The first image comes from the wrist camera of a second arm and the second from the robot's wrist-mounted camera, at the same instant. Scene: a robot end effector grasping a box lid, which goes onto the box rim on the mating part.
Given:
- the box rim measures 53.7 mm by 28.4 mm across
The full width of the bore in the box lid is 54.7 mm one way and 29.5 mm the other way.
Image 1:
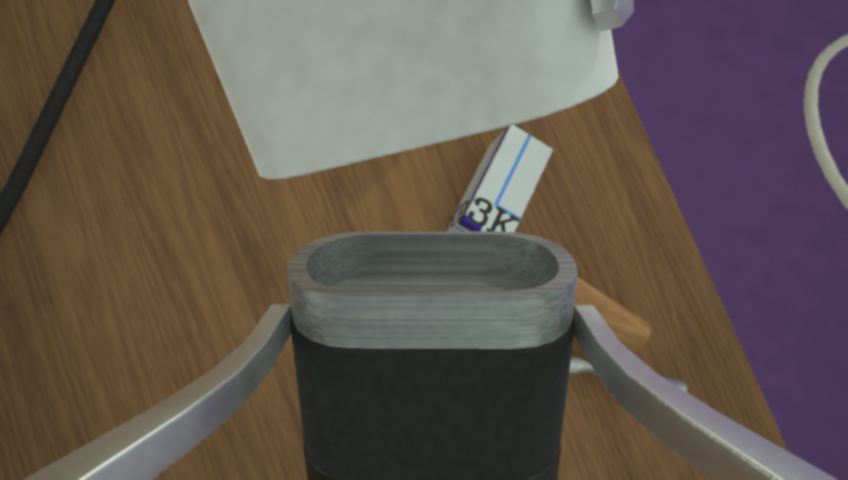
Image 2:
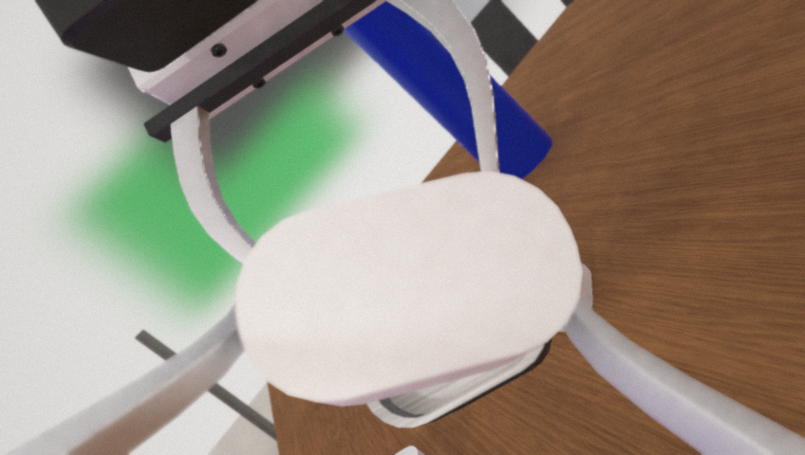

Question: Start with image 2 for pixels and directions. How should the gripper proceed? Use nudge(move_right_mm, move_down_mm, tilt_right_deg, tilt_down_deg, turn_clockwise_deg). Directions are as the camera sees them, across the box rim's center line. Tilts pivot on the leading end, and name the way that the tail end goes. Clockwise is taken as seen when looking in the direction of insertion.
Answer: nudge(2.9, 6.7, -15, 6, -13)
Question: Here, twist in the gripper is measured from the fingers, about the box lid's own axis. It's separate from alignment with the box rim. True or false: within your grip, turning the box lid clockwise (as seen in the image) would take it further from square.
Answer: False
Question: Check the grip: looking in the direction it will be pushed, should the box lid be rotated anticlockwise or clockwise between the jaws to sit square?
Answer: It should be rotated clockwise between the jaws.
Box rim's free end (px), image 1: (432, 259)
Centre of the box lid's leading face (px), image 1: (428, 124)
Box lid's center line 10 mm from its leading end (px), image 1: (410, 61)
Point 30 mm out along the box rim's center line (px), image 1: (432, 98)
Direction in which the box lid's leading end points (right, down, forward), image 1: [0.28, 0.90, 0.34]
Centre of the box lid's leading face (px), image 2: (409, 313)
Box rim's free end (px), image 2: (447, 347)
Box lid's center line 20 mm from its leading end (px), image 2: (409, 293)
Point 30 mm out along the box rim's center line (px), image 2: (419, 344)
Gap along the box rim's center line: 27.0 mm
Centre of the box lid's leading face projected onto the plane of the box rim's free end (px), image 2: (436, 321)
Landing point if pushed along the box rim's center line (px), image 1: (428, 277)
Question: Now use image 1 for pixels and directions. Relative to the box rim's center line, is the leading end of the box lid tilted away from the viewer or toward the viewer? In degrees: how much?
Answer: 2 degrees toward
